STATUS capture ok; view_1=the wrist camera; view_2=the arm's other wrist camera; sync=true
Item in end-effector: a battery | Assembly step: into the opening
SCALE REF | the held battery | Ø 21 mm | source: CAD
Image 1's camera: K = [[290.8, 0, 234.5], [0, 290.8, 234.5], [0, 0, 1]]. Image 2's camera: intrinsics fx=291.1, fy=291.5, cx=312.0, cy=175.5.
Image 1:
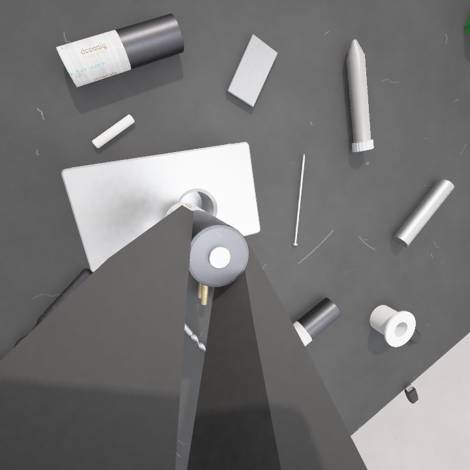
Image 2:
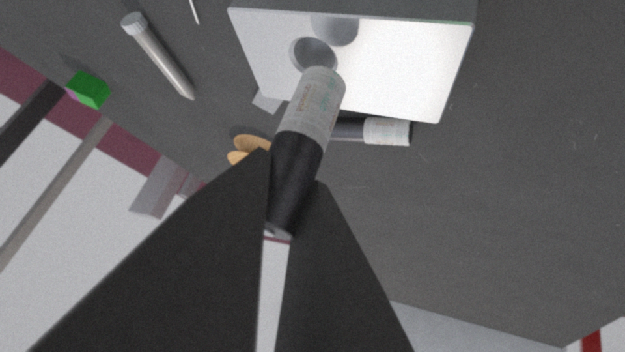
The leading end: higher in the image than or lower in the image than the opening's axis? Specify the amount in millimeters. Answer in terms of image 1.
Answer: 4 mm lower

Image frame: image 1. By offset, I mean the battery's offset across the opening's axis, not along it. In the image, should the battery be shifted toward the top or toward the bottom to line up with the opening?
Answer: Toward the top
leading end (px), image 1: (184, 221)
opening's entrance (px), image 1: (197, 209)
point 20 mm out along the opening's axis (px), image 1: (204, 214)
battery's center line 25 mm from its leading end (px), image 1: (192, 230)
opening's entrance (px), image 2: (312, 59)
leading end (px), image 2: (324, 83)
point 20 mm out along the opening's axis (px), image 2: (299, 89)
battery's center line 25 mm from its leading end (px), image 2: (306, 128)
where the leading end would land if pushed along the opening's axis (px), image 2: (334, 57)
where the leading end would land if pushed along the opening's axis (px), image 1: (179, 216)
